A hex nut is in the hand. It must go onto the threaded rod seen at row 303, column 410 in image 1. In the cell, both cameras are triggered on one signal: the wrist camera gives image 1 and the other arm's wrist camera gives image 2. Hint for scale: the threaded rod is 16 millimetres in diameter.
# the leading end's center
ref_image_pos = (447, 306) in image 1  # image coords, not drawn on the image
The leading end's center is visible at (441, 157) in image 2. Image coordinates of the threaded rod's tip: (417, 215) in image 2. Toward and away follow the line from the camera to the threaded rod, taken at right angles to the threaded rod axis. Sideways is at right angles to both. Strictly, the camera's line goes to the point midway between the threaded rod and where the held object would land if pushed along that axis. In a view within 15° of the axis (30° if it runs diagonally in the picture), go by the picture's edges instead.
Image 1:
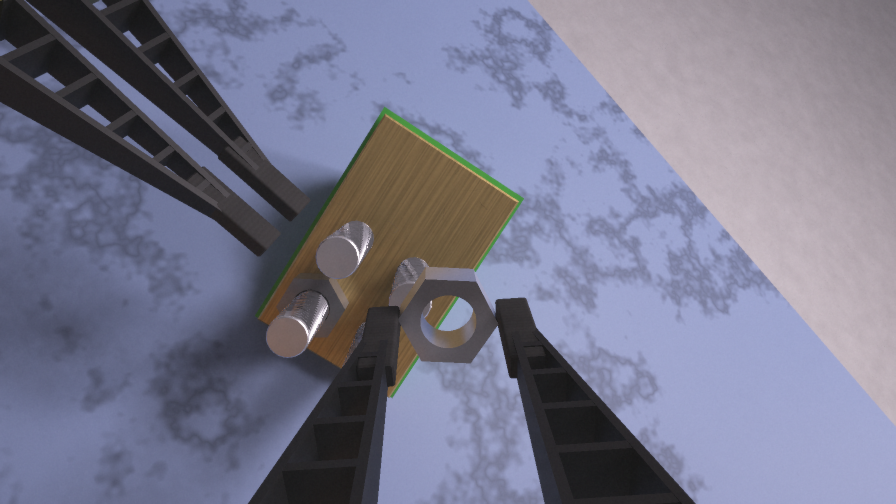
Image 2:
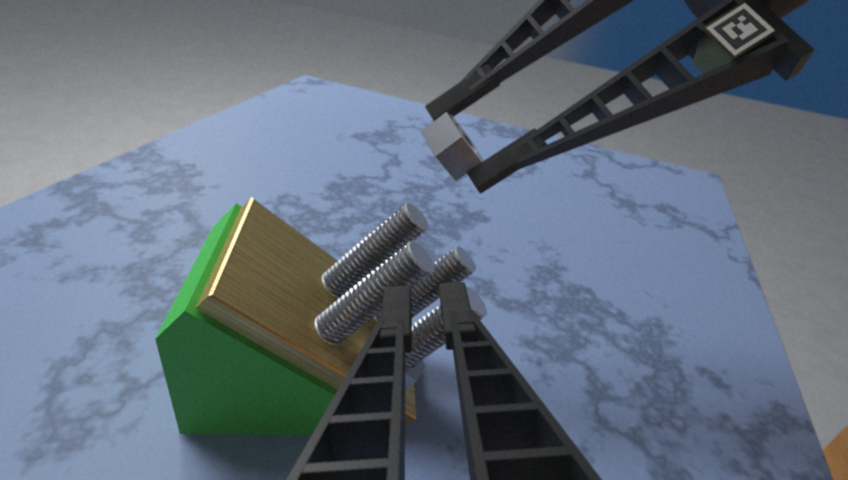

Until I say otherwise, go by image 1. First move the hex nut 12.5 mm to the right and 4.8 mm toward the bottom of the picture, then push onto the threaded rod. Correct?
No. That move goes the wrong way. Swing the hex nut's rear end 5.8° toward the top of the picture, pivoting on its leading end. Move the hex nut 12.5 mm to the left and 4.8 mm toward the bottom of the picture. Then guide it straight on.
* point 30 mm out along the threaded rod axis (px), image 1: (407, 325)
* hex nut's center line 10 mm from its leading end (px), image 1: (448, 317)
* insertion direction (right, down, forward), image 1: [-0.03, -0.14, 0.99]
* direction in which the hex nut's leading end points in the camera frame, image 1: [-0.02, -0.24, 0.97]
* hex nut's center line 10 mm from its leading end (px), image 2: (459, 143)
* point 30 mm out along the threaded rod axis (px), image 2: (468, 173)
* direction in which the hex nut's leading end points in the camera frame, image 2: [-0.79, 0.55, 0.27]
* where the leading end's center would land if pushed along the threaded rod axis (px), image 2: (400, 192)
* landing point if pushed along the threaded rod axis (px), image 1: (445, 289)
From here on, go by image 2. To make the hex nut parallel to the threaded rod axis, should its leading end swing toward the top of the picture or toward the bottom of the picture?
down
